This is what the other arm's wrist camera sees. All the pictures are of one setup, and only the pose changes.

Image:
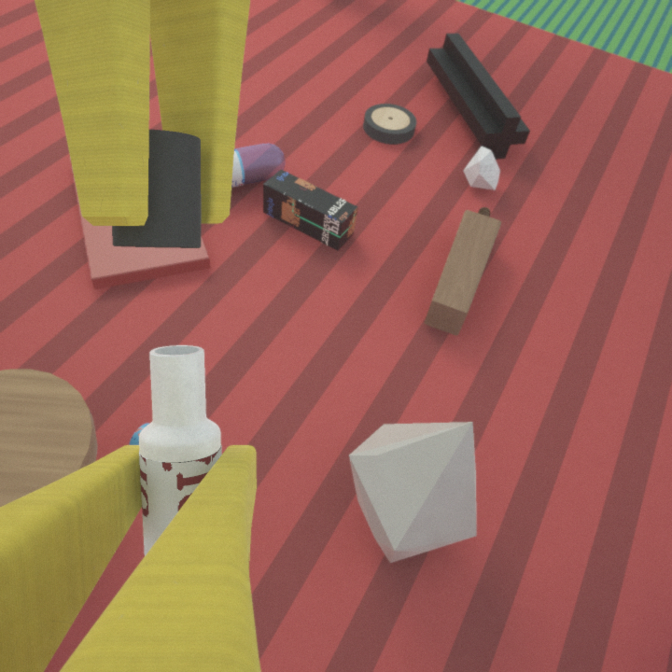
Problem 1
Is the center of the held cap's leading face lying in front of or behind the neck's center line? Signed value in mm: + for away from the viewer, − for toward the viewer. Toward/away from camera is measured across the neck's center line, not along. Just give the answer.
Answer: 2.9
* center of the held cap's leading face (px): (157, 247)
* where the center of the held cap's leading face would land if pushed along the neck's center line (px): (162, 348)

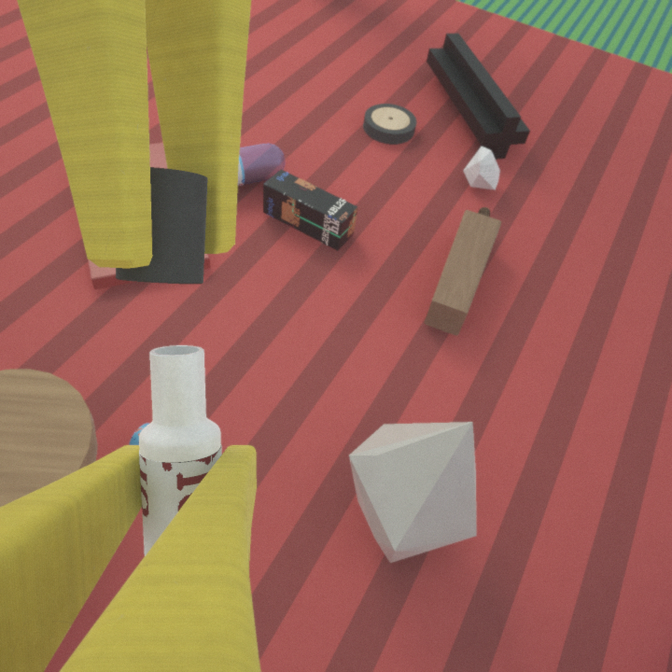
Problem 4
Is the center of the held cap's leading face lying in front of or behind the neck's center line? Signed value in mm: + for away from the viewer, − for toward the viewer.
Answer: 2.7
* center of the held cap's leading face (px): (160, 281)
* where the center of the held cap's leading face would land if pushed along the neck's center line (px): (163, 348)

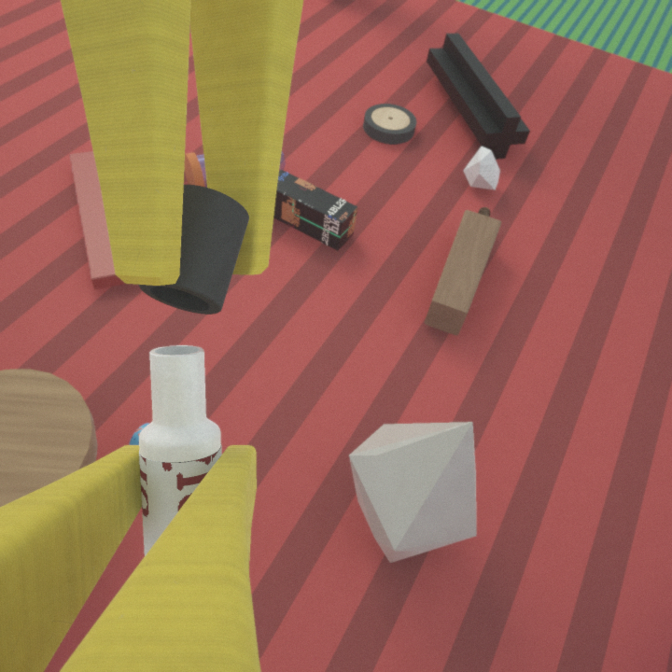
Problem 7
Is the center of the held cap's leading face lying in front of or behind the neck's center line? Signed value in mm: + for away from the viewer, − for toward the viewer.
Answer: 1.1
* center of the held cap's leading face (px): (180, 298)
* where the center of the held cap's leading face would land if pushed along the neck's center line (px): (182, 349)

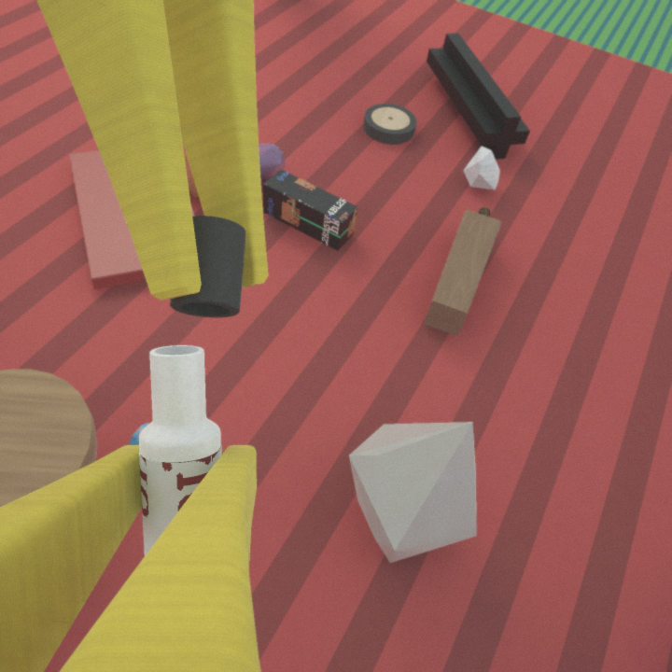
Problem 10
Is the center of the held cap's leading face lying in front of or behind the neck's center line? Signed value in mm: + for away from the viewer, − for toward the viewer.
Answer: 28.4
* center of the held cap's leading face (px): (205, 309)
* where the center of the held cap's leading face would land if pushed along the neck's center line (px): (205, 327)

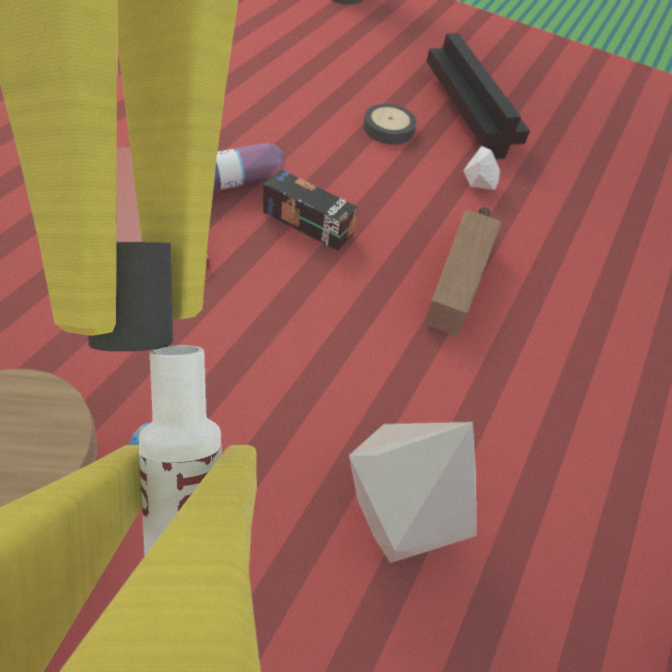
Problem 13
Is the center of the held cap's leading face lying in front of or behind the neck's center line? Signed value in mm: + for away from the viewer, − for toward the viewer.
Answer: 7.7
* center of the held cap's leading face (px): (131, 344)
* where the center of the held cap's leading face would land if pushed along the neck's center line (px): (131, 345)

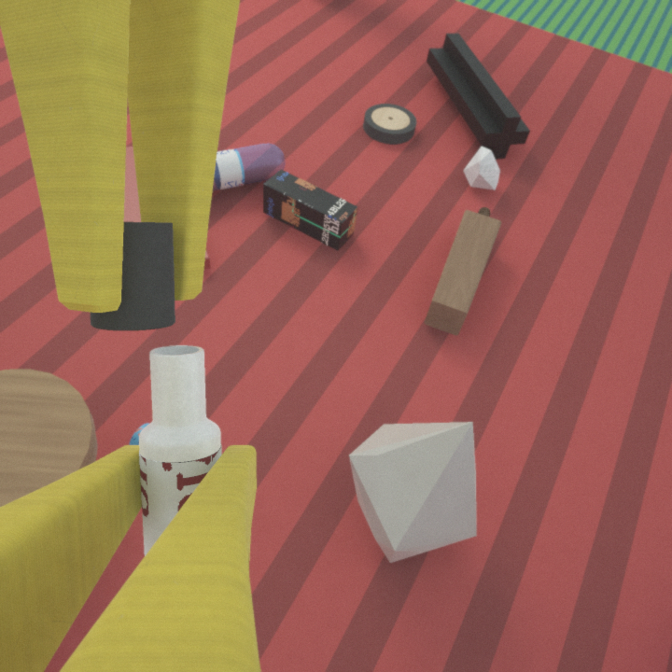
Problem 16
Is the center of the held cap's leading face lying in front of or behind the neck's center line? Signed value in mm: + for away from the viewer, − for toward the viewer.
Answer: 8.8
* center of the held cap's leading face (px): (133, 324)
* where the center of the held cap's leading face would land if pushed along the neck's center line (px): (134, 344)

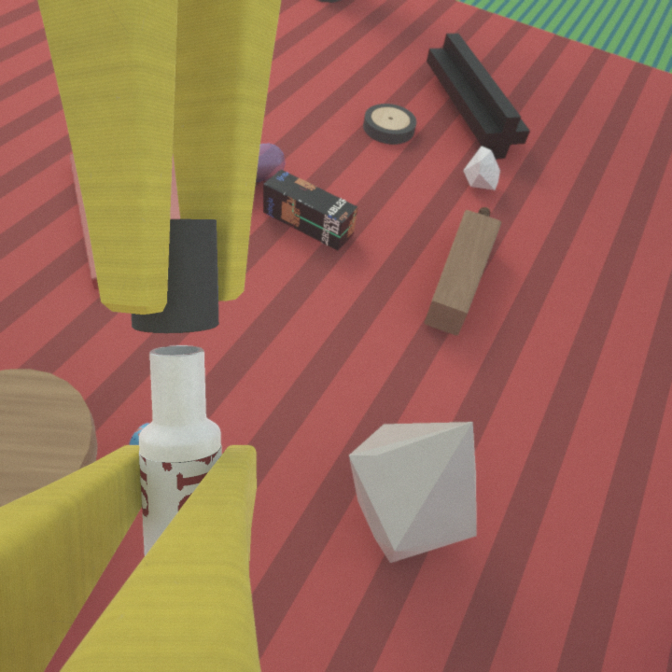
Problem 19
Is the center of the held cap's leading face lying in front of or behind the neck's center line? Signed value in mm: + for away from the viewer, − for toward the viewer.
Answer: 0.0
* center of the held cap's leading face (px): (176, 326)
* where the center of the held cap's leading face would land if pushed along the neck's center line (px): (177, 350)

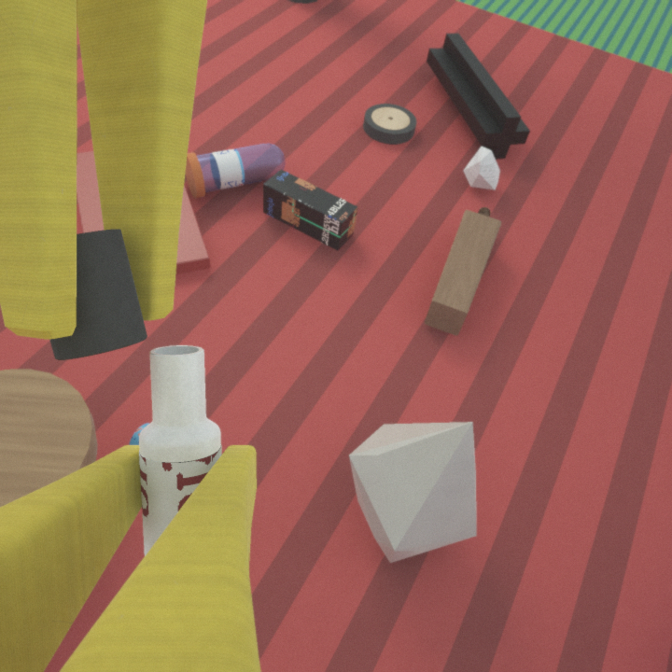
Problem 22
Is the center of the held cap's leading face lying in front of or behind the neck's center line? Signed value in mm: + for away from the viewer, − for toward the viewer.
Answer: -3.2
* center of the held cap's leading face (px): (102, 348)
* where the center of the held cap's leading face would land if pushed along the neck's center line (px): (103, 357)
